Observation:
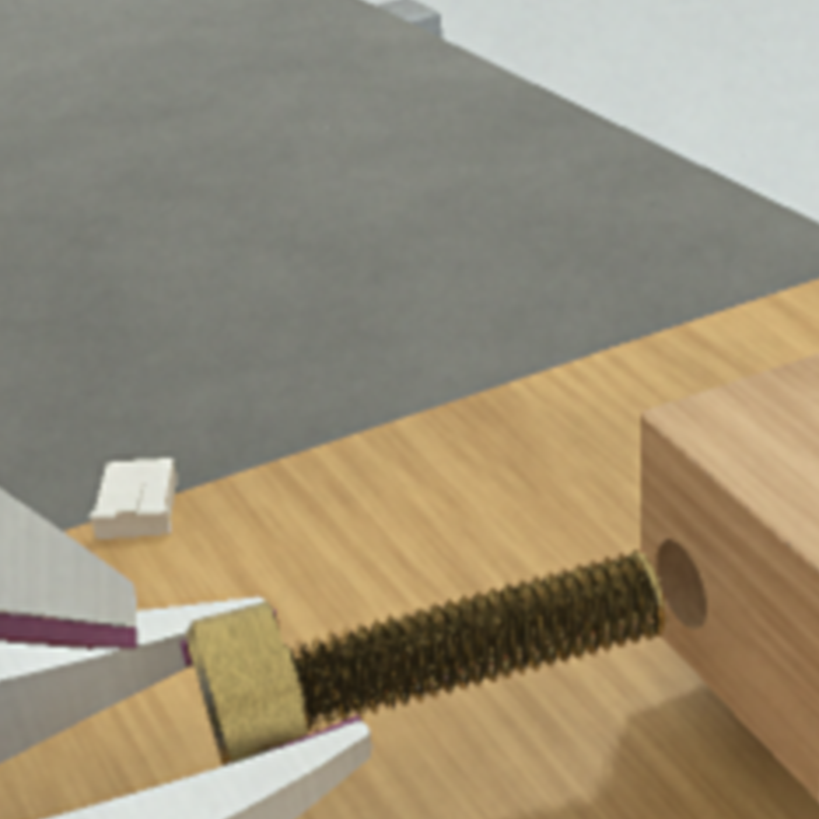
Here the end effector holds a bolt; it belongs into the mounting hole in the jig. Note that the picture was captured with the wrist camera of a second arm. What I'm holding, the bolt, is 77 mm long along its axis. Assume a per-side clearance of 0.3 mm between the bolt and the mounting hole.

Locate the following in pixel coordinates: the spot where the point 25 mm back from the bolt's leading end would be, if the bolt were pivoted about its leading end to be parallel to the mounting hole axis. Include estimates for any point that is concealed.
(521, 641)
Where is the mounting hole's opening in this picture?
(681, 584)
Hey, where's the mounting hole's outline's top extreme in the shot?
(664, 540)
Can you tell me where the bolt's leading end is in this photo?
(650, 592)
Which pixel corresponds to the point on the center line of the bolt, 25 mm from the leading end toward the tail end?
(512, 630)
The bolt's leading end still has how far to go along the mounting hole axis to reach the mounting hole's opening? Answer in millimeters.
7 mm
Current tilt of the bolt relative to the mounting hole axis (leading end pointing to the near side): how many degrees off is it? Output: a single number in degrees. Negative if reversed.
8
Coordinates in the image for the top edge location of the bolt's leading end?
(638, 552)
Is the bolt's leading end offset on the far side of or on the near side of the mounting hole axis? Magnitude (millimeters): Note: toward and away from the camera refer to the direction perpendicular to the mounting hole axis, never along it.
2 mm to the near side
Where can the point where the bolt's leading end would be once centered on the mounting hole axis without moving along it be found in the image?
(647, 597)
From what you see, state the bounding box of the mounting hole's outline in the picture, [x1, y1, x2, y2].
[656, 539, 706, 629]
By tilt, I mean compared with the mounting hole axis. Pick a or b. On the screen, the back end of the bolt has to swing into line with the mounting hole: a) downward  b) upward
a
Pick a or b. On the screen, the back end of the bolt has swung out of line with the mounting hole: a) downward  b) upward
b
